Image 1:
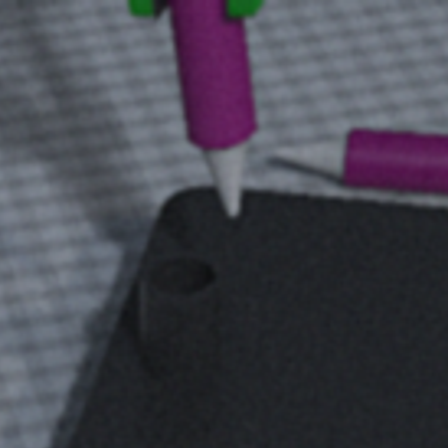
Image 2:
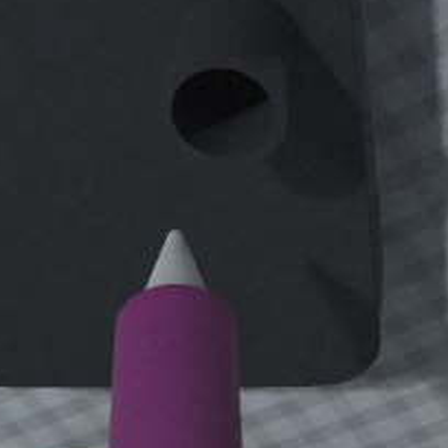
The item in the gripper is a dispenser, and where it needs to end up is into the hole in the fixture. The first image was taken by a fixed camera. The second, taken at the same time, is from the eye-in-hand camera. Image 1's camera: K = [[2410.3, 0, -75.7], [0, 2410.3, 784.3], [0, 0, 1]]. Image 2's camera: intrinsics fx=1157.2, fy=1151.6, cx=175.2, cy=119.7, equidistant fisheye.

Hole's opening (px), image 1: (182, 275)
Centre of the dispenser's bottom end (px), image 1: (232, 213)
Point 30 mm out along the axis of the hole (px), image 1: (184, 143)
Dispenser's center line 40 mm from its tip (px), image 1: (208, 28)
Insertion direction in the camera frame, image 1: [0.06, 0.70, 0.71]
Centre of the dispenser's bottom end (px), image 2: (175, 236)
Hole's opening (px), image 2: (222, 113)
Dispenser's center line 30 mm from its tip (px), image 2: (175, 400)
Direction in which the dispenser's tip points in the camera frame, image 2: [0.00, -0.53, 0.85]
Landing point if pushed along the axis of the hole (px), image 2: (183, 207)
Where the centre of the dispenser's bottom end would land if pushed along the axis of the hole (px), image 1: (231, 240)
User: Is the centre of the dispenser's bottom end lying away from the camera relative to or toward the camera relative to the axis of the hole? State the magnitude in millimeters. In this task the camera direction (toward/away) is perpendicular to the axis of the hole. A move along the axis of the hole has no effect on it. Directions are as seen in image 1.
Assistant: Away, 13 mm
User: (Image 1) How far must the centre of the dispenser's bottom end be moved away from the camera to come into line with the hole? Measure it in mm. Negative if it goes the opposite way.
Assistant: -13
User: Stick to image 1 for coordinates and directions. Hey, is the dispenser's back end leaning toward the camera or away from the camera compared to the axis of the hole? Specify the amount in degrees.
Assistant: Away, 4°
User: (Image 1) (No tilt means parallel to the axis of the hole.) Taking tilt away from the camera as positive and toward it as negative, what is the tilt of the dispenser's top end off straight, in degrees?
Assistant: +4°
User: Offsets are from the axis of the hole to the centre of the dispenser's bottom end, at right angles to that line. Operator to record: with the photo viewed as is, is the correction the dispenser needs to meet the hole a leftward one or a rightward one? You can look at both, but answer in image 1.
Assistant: Leftward
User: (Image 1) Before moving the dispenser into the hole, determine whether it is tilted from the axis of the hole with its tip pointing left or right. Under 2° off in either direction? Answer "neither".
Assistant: Right
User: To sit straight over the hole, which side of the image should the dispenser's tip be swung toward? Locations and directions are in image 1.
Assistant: Left
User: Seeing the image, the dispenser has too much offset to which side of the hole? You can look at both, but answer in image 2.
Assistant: The left
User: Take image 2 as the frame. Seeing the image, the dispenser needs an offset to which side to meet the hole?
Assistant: The right
